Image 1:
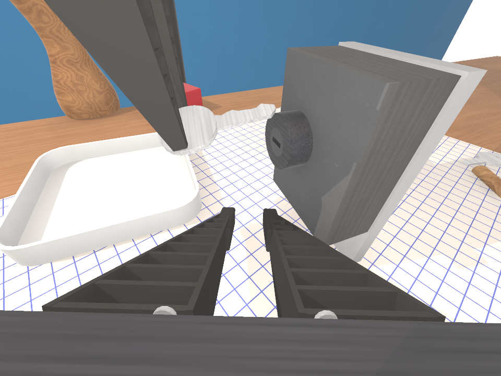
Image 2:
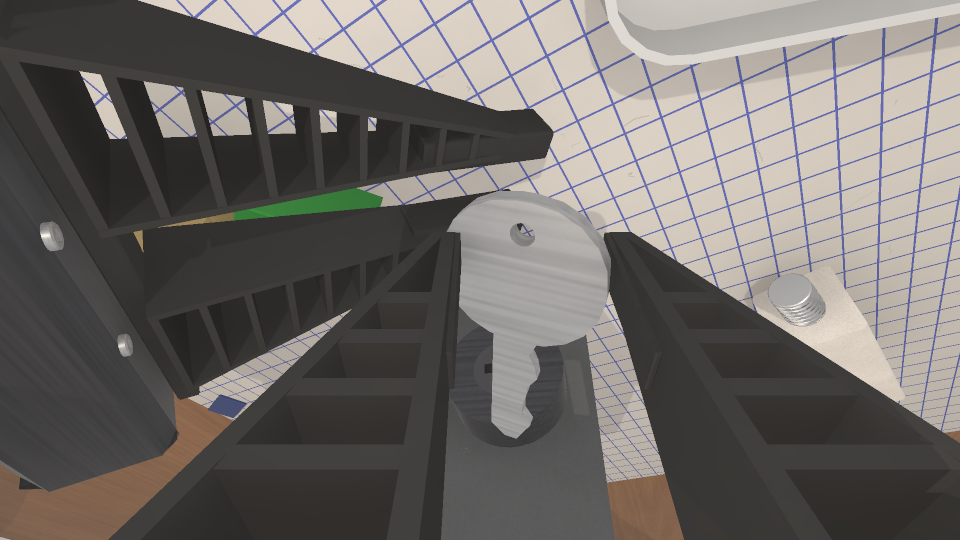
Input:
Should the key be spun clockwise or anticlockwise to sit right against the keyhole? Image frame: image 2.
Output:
anticlockwise
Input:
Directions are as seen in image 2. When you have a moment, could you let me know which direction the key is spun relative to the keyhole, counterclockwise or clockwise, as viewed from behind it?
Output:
Clockwise
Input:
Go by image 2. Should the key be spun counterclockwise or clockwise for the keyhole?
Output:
Counterclockwise
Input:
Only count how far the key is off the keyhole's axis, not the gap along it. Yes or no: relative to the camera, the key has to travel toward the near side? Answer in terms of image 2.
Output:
No
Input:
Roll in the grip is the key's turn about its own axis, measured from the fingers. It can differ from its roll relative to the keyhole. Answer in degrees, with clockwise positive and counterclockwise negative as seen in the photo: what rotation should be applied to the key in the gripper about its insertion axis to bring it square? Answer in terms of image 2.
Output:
-22°
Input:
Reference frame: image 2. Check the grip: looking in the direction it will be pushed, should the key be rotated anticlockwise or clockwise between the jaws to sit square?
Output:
It should be rotated anticlockwise between the jaws.
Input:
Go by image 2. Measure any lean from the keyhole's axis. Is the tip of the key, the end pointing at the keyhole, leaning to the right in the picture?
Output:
No
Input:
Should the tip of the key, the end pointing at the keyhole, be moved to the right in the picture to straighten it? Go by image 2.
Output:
Yes
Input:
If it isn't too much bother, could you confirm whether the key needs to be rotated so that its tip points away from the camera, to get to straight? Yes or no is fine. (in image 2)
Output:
Yes
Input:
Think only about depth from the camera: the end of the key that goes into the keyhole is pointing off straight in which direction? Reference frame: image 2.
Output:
Toward the camera
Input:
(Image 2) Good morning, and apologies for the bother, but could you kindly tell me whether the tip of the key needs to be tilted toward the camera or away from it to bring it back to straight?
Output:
Away
